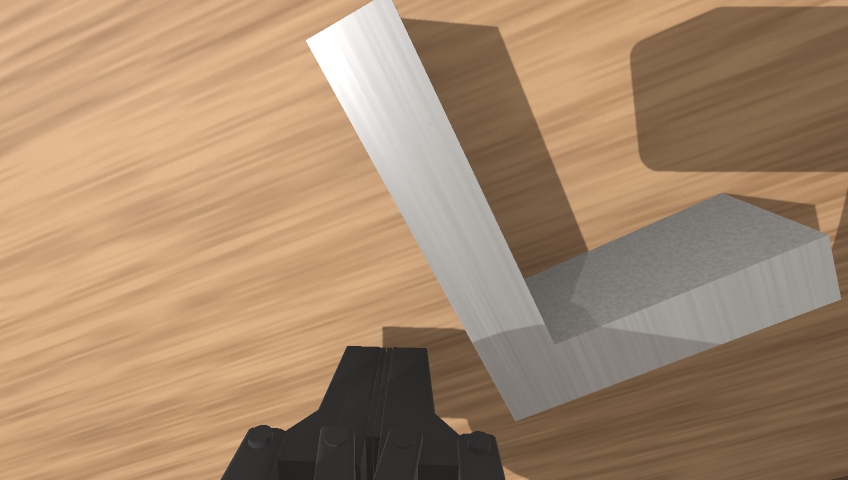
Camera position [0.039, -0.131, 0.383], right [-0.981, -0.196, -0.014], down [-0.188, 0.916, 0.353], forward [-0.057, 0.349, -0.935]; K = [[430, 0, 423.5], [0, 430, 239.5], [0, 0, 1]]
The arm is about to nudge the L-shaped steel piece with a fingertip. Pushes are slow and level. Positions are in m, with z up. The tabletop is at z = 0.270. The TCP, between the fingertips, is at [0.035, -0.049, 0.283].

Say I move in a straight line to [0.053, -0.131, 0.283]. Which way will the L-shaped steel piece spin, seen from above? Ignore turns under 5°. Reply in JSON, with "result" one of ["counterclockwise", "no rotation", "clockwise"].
{"result": "clockwise"}
